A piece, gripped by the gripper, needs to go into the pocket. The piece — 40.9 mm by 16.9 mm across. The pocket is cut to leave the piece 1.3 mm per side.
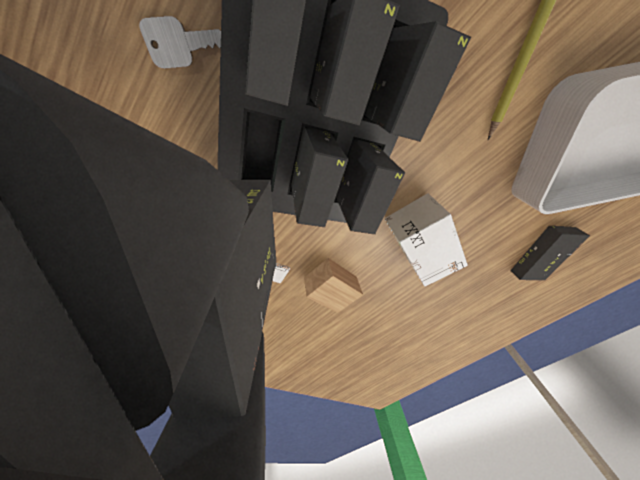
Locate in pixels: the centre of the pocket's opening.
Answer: (260, 154)
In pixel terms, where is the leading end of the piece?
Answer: (255, 223)
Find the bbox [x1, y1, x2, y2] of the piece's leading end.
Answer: [232, 181, 275, 260]
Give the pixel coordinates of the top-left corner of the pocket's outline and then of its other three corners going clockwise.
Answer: (246, 112), (282, 121), (270, 189), (240, 184)
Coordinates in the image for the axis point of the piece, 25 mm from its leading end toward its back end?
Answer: (243, 249)
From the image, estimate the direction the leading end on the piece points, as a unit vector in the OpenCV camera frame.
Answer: [-0.05, -0.44, 0.90]
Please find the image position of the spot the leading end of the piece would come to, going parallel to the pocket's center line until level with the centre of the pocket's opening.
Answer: (260, 175)
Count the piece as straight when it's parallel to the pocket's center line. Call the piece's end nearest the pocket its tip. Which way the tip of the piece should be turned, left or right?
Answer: It should be turned to the left.
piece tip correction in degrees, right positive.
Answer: -8
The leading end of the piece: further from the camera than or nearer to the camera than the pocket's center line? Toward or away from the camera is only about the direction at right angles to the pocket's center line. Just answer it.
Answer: Further
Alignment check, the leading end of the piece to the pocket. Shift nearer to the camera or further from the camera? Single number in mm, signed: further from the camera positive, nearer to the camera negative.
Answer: -13.4
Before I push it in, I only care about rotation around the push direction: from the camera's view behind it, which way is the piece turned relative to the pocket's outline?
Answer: Counterclockwise
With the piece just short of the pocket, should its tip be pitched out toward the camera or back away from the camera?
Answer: Out toward the camera
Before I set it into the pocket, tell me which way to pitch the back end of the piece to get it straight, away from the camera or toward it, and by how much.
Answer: Away from the camera by 10°
